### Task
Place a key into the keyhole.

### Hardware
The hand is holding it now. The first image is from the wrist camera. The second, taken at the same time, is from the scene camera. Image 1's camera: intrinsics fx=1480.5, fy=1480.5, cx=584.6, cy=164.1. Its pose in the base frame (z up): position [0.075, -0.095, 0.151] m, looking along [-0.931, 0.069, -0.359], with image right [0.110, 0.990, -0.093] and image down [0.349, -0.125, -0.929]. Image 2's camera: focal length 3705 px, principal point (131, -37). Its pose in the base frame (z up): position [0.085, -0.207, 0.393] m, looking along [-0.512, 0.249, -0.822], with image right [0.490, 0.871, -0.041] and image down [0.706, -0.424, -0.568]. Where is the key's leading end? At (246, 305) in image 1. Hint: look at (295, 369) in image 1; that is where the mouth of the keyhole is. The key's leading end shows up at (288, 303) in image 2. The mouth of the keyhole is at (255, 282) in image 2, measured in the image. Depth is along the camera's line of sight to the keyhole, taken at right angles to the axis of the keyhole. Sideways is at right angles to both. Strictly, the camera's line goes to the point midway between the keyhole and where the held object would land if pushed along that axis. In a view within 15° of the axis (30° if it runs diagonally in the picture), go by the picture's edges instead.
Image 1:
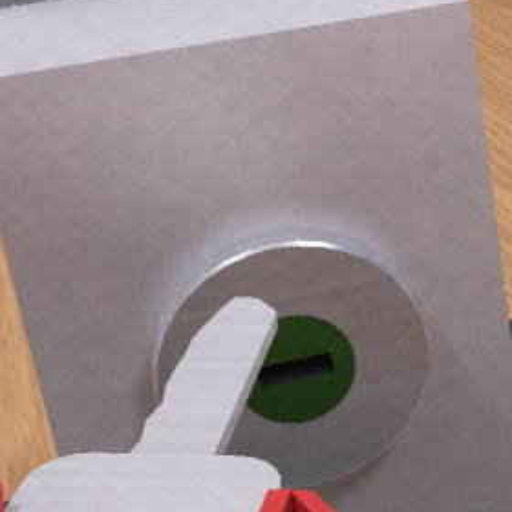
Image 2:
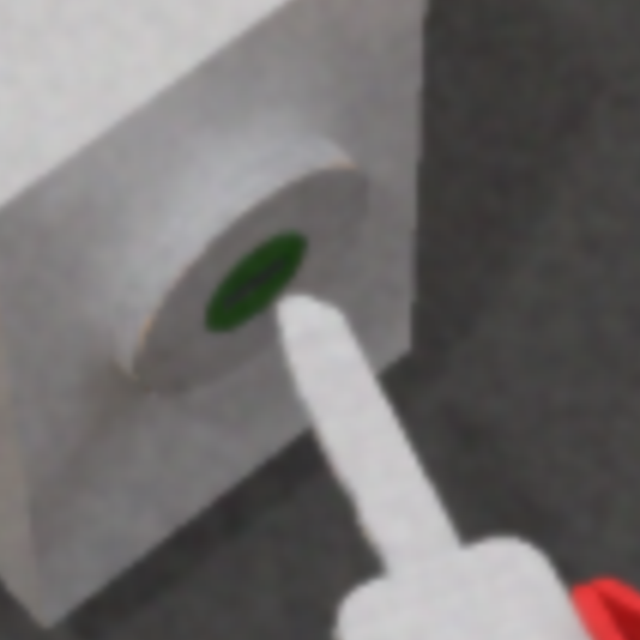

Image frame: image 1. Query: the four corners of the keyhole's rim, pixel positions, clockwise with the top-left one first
(256, 367), (330, 351), (334, 372), (260, 388)
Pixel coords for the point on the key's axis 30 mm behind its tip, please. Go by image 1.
(167, 467)
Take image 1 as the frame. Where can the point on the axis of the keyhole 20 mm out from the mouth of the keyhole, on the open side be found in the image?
(316, 459)
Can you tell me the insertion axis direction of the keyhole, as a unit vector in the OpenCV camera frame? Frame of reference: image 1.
[-0.28, -0.32, 0.90]
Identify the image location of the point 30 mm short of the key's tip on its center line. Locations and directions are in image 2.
(424, 568)
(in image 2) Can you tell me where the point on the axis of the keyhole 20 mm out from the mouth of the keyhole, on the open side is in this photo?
(390, 418)
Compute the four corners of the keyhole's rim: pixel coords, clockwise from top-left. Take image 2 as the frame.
(223, 299), (287, 251), (287, 265), (224, 312)
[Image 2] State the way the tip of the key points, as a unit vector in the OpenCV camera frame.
[-0.39, -0.75, 0.53]
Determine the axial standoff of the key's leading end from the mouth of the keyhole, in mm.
9.7 mm
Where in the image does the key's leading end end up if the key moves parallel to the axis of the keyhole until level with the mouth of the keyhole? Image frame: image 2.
(222, 236)
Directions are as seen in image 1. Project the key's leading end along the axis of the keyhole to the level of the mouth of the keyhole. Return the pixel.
(239, 269)
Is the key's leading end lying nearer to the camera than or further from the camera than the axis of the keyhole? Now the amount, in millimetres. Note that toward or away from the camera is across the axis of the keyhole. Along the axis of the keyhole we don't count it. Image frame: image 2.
nearer, 13.9 mm
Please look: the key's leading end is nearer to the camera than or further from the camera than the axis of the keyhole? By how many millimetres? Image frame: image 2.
nearer, 13.9 mm
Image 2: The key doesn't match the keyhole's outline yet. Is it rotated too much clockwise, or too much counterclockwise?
It's rotated too much clockwise.
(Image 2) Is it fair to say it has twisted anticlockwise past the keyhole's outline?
No
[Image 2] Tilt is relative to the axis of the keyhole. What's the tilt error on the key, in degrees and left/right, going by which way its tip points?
16° right
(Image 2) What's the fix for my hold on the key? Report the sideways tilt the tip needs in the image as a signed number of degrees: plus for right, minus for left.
-16°
